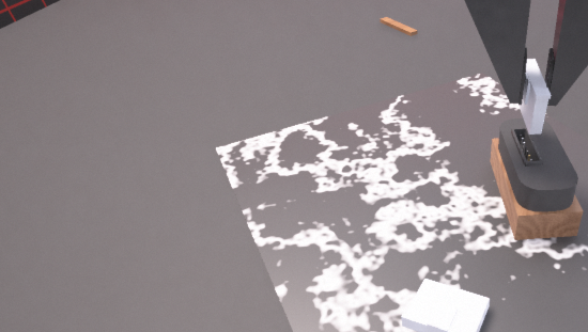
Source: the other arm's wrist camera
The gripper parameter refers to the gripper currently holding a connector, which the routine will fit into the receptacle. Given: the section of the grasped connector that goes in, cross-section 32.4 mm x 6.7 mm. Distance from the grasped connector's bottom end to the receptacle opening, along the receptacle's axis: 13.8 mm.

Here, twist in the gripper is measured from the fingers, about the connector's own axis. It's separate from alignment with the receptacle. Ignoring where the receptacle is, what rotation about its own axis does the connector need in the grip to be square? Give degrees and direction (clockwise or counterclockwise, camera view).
13° clockwise
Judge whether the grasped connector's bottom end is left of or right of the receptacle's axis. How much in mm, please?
Left, 1 mm
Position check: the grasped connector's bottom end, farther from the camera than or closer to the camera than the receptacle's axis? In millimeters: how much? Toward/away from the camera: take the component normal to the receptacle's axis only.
Farther, 7 mm
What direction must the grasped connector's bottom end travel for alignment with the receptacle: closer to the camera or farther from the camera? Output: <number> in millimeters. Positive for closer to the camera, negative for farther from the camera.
+7
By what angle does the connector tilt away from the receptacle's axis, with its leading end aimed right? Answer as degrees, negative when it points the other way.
-2
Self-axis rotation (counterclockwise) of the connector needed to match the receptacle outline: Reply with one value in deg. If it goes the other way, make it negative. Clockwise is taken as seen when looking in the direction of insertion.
0
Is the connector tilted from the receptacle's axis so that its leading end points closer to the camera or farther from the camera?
Farther
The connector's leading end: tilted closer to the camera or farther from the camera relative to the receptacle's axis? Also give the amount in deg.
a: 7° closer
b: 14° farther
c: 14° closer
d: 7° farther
d
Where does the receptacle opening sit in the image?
x=526, y=144
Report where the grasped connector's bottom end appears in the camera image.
x=528, y=116
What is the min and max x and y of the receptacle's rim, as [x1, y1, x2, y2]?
[513, 128, 540, 161]
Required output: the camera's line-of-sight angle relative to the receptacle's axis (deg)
58°
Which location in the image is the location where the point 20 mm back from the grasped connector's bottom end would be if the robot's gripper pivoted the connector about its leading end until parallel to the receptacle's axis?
x=532, y=82
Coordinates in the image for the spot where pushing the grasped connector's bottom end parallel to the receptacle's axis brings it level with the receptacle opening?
x=525, y=137
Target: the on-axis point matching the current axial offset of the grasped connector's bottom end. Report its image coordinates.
x=529, y=122
